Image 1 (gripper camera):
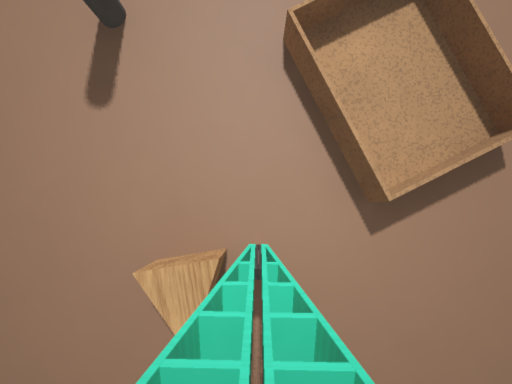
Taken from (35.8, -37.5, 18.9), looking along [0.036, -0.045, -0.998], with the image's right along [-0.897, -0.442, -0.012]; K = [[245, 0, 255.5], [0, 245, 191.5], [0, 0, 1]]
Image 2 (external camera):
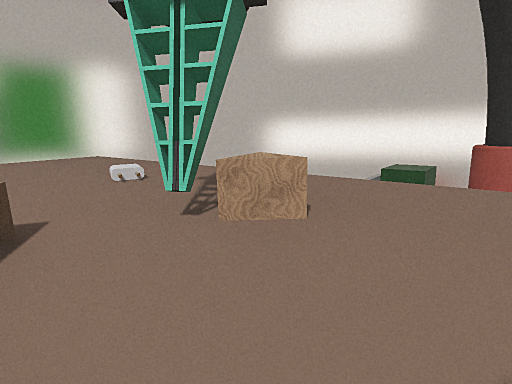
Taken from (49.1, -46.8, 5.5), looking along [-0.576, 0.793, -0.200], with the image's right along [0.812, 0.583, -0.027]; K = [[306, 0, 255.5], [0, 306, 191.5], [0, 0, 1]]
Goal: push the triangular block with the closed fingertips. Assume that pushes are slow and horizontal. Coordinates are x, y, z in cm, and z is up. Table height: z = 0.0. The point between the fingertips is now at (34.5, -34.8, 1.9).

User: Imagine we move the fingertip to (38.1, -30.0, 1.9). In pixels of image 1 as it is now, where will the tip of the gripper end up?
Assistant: (179, 289)

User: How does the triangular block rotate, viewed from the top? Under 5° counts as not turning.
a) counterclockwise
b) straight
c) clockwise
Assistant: a

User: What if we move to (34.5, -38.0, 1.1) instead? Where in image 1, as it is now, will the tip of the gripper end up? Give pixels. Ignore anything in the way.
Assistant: (277, 207)

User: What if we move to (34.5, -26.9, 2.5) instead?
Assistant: (204, 361)

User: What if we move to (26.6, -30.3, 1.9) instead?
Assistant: (335, 364)
